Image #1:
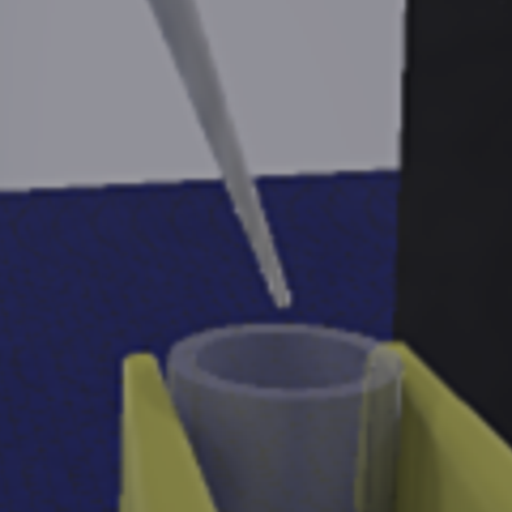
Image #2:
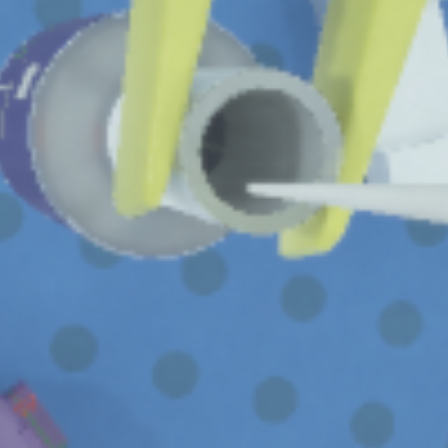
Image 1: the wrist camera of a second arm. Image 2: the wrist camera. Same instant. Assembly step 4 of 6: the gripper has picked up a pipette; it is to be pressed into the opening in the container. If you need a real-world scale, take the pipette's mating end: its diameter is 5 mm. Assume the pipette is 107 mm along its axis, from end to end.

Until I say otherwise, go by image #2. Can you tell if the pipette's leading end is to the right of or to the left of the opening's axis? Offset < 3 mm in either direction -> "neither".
neither

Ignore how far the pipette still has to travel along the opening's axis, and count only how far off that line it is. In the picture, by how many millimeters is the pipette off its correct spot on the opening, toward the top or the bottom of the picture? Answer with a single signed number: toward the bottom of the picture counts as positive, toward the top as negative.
+4 mm

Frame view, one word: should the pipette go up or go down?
up

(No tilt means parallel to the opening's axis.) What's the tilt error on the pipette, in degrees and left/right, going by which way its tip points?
22° left

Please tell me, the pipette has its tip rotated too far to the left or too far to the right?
Too far to the left.

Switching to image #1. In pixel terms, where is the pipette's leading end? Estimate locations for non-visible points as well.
[284, 303]

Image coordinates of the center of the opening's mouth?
[283, 359]

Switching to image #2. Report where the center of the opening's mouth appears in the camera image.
[262, 151]

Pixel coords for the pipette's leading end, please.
[252, 188]

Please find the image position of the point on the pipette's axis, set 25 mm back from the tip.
[407, 200]

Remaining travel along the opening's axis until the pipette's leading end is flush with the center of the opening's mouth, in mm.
3 mm

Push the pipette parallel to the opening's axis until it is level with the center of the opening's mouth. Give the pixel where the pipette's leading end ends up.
[245, 186]

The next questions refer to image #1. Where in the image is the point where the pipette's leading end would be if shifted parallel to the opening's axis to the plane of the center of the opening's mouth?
[283, 342]
